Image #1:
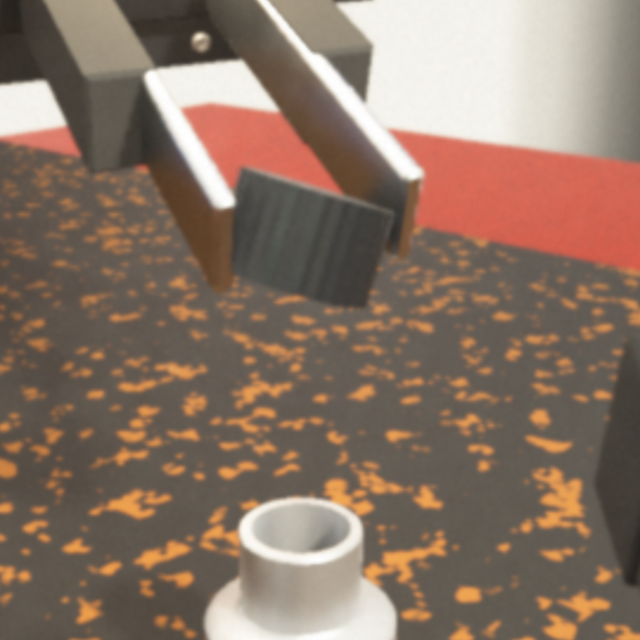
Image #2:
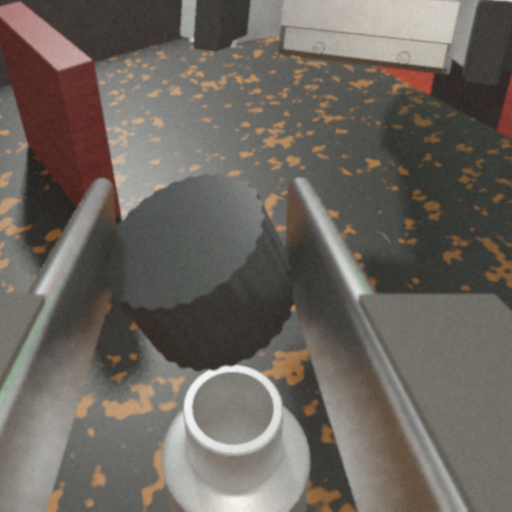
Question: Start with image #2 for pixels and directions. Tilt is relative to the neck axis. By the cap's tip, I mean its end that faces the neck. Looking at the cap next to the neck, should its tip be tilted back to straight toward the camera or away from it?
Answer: Its tip should be tilted back toward the camera.

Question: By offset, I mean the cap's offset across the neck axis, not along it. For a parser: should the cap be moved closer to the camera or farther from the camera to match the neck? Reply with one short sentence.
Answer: It should be moved farther from the camera.

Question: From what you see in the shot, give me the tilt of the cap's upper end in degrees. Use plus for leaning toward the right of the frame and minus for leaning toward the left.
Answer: -20°

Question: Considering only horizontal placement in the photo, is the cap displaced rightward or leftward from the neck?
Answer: It's displaced leftward.

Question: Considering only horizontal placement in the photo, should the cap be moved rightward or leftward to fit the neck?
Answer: It should be moved rightward.

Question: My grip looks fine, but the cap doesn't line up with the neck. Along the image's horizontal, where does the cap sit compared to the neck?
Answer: To the left of it.
